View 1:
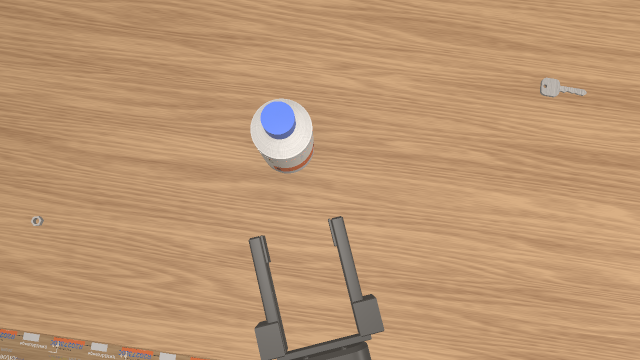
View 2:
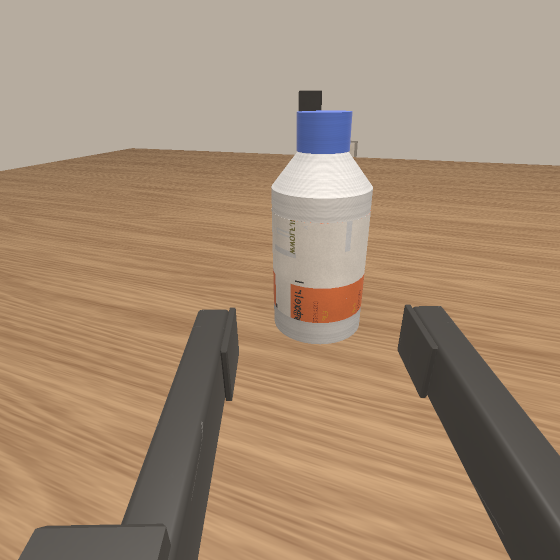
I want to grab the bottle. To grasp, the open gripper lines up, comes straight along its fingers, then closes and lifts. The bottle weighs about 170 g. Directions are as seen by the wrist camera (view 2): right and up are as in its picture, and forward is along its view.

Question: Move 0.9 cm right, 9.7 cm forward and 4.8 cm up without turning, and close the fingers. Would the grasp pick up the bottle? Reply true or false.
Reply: true

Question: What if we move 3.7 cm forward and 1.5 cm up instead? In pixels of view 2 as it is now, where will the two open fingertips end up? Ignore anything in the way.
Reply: (246, 289) and (374, 287)

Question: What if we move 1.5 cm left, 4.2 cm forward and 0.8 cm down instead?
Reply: (217, 333) and (341, 331)
